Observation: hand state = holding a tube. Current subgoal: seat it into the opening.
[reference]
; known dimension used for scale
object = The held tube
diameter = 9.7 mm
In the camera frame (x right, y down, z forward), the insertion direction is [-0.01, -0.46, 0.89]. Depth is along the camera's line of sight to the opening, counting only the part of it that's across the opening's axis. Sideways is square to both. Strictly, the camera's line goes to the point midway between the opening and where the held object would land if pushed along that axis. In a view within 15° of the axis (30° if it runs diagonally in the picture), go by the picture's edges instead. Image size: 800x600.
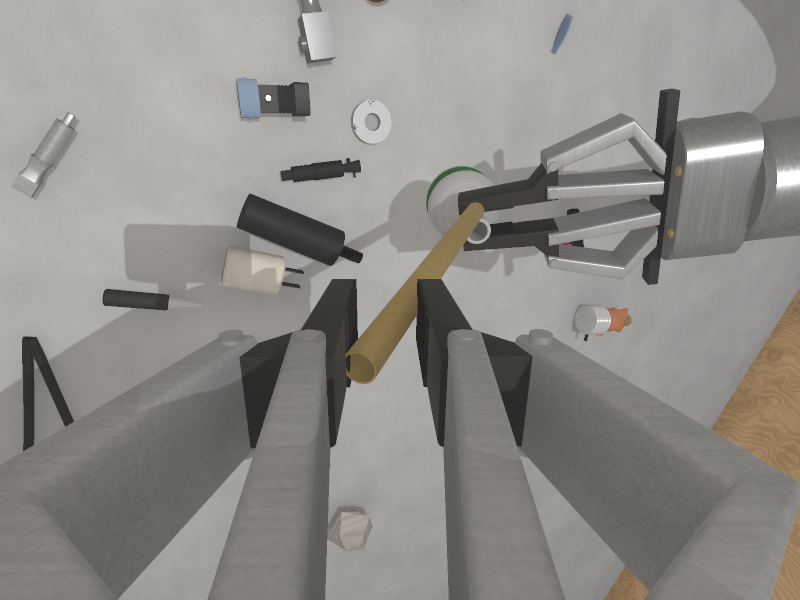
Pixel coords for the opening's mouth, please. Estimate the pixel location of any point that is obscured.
[477, 231]
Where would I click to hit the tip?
[475, 210]
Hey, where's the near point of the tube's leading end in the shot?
[471, 203]
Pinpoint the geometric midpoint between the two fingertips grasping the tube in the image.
[386, 309]
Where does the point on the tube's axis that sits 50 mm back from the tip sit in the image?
[454, 238]
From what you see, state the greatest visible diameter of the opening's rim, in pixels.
21 px
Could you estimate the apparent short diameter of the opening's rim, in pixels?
19 px
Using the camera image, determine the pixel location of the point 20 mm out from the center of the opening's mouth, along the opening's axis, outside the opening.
[484, 243]
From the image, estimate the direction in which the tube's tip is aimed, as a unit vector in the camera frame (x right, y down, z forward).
[0.34, -0.43, 0.83]
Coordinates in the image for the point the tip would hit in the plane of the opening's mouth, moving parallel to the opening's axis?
[474, 209]
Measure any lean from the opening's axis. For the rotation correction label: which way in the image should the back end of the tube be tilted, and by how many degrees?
Right, 17°
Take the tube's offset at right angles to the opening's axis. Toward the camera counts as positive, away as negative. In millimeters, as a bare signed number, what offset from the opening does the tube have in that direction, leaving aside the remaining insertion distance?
12.0
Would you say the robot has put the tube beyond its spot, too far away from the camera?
No
